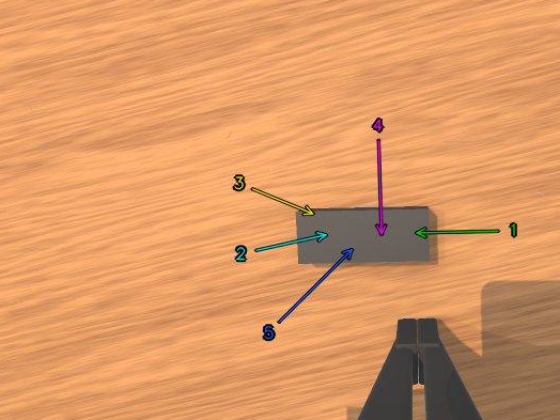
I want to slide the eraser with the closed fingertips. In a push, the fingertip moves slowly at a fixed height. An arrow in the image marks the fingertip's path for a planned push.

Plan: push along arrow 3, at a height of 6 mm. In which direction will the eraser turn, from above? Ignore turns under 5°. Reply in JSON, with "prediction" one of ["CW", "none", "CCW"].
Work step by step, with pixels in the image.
The push goes from (252, 188) to (312, 213).
In the image, it goes mostly right.
The center of mass is at (364, 234).
The push's line passes through the center of mass.
Pushing right, through the center of mass, slides it with almost no turn.
Answer: {"prediction": "none"}
